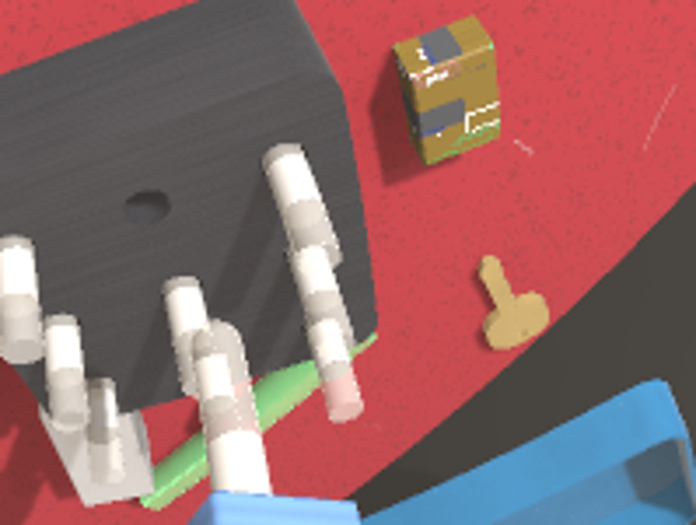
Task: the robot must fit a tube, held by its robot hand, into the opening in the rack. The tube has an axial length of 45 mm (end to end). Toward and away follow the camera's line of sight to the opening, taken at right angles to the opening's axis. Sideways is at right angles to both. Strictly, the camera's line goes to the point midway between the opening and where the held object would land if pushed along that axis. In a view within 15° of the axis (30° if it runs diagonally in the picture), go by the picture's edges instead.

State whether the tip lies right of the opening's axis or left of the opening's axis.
Right
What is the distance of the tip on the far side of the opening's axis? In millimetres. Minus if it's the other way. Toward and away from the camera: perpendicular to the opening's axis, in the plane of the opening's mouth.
-15.3
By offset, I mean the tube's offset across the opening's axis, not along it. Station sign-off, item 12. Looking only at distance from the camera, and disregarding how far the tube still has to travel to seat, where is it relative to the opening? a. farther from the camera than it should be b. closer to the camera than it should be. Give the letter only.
b
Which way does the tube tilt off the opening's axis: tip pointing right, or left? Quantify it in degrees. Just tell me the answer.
Right, 1 degree
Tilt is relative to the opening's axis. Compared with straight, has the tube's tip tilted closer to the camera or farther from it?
Farther from the camera.
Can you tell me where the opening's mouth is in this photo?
[146, 208]
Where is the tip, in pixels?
[212, 327]
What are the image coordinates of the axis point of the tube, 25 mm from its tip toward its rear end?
[236, 463]
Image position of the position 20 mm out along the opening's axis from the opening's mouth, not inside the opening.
[164, 288]
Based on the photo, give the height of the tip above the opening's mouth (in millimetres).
41.2 mm
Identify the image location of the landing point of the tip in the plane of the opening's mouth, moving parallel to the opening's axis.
[164, 146]
